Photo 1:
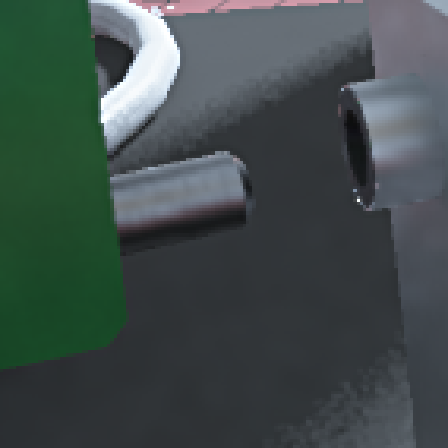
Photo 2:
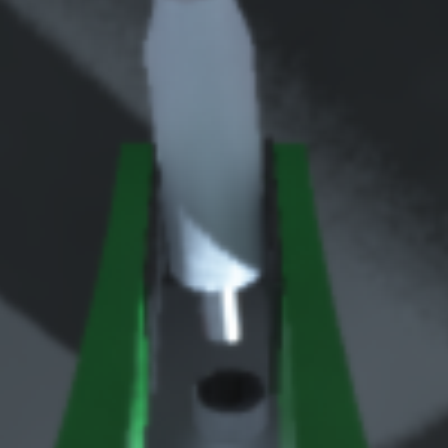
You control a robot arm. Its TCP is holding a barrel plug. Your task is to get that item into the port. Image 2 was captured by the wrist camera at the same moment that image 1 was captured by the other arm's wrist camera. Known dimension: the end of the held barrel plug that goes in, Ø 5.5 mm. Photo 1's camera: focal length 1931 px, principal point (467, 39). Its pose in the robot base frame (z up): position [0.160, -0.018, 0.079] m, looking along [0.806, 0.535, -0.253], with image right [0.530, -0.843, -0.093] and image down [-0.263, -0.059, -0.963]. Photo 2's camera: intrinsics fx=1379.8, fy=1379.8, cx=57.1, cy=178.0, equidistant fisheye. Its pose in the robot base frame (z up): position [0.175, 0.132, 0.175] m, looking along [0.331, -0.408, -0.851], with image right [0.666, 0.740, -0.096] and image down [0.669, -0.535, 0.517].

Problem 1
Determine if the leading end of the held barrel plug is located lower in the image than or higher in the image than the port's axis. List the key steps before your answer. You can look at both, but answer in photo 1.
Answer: Tip at (244, 187), port at (356, 148)
Gap along the axis ≈ 8.6 mm
Pushed straight in, it lands at (361, 164)
Its miss has a component of 17.0 px toward the bottom of the picture
Scale that way ≈ 13.9 px/mm
Offset = 17.0 / 13.9 = 1.2 mm
Final answer: lower
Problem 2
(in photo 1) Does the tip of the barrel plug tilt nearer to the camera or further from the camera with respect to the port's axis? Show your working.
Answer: If it were straight, the barrel plug would be seen about 80° from end-on
It's seen about 76° from end-on
Its tail end leans 80 - 76 = 4° nearer to the camera, so its tip points further from the camera
Final answer: further
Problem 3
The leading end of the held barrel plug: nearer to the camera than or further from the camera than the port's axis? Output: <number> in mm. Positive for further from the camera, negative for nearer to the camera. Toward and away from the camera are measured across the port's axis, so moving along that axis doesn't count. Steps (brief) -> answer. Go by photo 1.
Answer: Photo 1: tip at (244, 187), port at (356, 148)
Photo 2: tip at (224, 333), port at (231, 390)
Let g be the gap along the axis, d the offset away from photo 1's camera, and s the offset downward in photo 1
s ≈ 1.2 mm
In photo 1 it looks 8.3 mm out along the axis: 0.97 g + 0.23 d = 8.3
In photo 2 it looks -1.0 mm across the axis (right is positive): 0.94 d - 0.33 s = -1.0
Solving: g = 8.7 mm, d = -0.6 mm
Final answer: -0.6
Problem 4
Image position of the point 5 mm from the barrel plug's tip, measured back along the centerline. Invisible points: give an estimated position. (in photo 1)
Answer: (176, 202)
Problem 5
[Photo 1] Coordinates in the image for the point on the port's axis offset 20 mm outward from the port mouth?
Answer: (79, 201)
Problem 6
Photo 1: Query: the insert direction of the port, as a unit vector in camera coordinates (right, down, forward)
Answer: [0.94, -0.17, 0.30]
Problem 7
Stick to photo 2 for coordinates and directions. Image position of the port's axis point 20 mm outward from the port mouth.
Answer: (233, 263)
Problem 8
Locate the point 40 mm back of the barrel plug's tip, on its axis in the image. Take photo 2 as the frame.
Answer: (198, 46)
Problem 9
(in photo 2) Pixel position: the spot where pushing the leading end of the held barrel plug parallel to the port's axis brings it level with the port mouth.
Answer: (223, 386)
